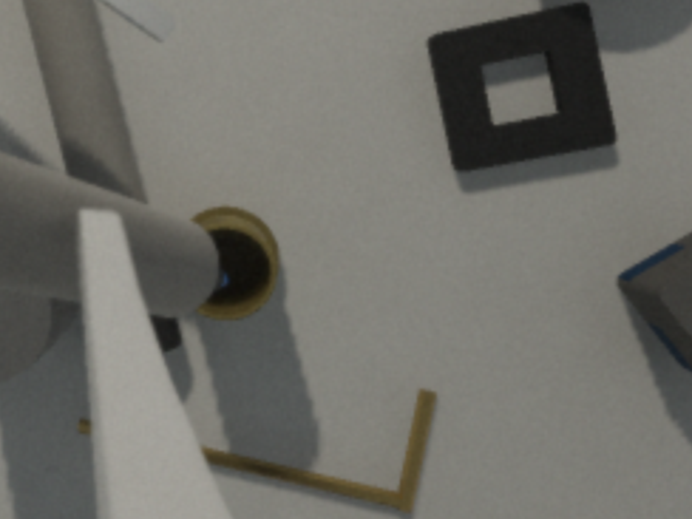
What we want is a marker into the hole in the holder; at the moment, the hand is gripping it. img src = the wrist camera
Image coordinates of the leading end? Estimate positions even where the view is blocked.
(223, 280)
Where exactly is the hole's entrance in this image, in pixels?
(224, 272)
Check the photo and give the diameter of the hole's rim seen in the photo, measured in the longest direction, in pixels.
92
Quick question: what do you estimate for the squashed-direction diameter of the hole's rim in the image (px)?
86
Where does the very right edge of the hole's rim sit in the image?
(271, 273)
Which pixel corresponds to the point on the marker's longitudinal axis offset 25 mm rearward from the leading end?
(174, 267)
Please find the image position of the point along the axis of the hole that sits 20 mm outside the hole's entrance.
(224, 281)
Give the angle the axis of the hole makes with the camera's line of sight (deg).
5
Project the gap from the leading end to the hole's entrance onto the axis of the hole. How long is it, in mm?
Hard to tell from nearly end-on: about 13 to 41 mm. A look from the side would settle it.
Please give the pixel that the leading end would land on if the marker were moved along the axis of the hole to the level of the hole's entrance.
(223, 265)
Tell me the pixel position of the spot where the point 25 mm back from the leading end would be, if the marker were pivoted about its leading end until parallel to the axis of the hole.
(222, 295)
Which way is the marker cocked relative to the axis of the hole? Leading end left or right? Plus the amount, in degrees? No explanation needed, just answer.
19° right
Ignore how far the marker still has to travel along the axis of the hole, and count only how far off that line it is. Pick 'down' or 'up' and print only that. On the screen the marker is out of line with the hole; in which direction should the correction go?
down
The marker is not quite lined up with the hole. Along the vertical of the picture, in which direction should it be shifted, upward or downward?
Downward
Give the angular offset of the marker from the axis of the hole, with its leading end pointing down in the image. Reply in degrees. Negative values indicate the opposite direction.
10
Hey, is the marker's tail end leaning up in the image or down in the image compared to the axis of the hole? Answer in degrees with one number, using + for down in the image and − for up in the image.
-10
